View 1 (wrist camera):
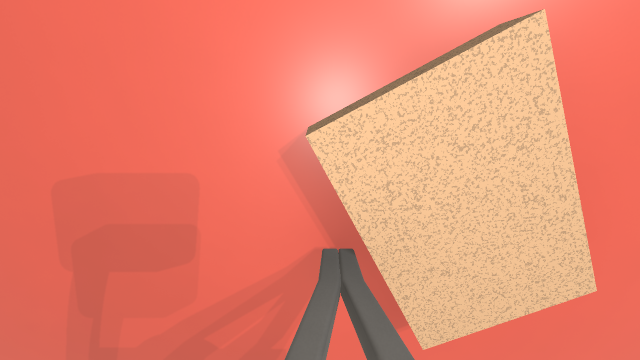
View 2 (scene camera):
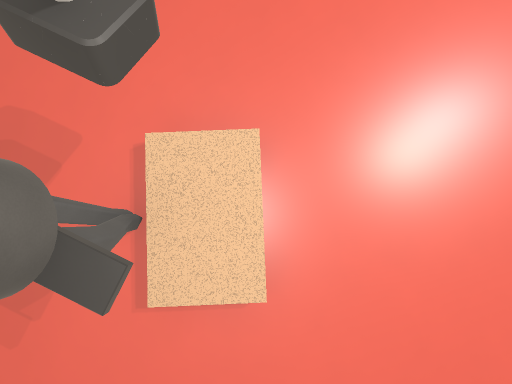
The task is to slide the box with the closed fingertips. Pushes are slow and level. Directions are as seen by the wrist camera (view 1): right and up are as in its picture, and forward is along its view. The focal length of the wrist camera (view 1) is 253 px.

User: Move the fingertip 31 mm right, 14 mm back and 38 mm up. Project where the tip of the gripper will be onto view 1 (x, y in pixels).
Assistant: (403, 189)

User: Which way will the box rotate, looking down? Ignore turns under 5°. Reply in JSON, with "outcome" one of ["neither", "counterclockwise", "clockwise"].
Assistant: {"outcome": "clockwise"}
